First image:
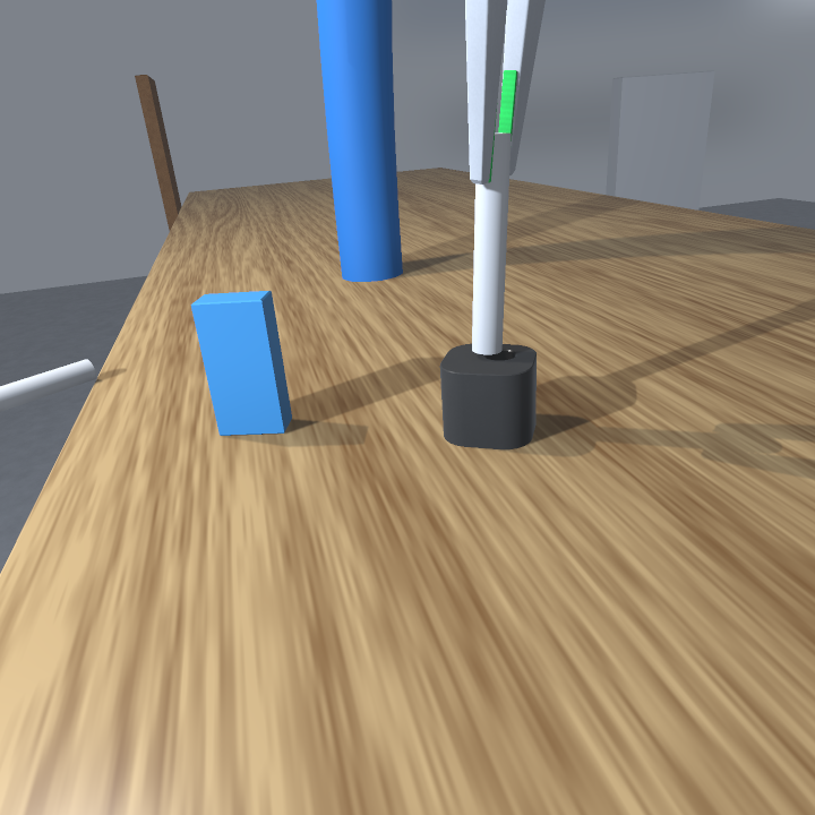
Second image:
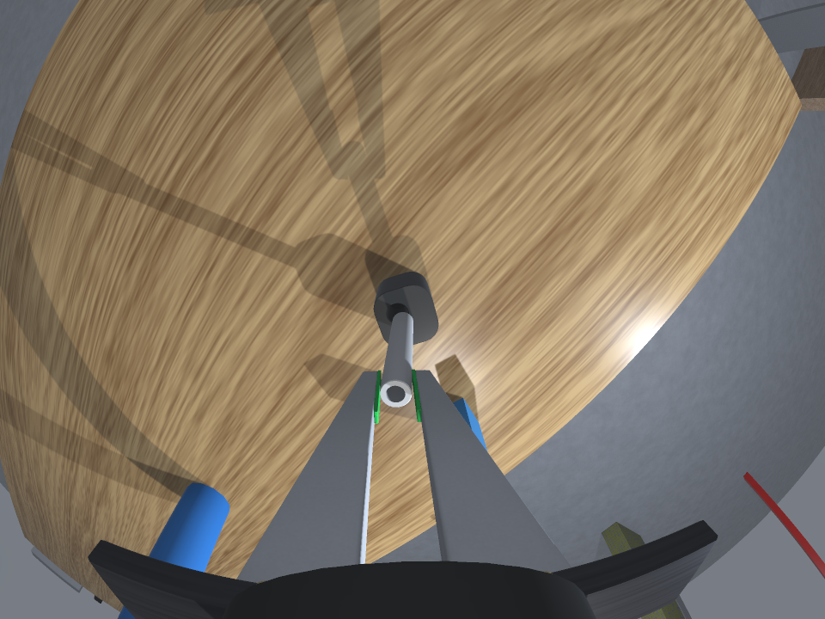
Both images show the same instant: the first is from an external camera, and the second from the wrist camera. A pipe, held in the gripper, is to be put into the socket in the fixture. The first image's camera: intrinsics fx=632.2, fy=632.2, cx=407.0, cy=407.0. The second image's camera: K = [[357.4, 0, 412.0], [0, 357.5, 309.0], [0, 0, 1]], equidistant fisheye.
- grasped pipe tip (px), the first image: [486, 349]
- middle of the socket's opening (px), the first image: [500, 354]
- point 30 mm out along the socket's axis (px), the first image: [499, 282]
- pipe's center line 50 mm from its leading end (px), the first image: [490, 224]
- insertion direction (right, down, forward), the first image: [0.07, 0.91, 0.42]
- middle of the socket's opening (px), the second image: [397, 313]
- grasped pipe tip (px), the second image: [402, 322]
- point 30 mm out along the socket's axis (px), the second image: [396, 333]
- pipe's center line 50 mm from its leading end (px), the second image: [399, 358]
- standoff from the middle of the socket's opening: 2.6 mm
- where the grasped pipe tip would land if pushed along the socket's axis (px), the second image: [402, 320]
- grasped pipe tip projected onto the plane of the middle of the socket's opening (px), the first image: [487, 355]
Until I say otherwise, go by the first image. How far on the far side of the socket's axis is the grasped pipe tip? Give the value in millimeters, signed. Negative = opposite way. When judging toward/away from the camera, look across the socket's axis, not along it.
-0.8
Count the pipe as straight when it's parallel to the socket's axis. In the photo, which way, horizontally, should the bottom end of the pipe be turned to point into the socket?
Right
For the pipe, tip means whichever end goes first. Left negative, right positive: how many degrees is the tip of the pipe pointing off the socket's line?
-3°
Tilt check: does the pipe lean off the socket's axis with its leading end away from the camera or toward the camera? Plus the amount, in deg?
toward, 1°
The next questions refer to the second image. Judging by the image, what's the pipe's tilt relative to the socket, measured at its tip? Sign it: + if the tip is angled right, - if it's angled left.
2°
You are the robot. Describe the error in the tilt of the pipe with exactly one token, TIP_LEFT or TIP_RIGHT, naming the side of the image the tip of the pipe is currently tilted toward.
TIP_RIGHT
